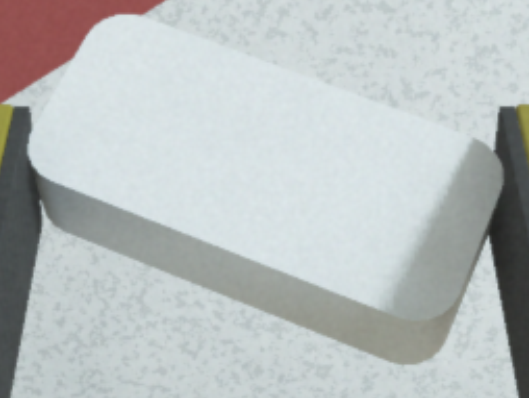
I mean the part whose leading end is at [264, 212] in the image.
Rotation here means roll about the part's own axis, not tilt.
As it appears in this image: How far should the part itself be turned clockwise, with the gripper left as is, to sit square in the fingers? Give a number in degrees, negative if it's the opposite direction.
-23
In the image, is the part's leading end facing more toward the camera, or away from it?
away
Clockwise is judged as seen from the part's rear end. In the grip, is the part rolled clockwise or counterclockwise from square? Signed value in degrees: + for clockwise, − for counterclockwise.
23
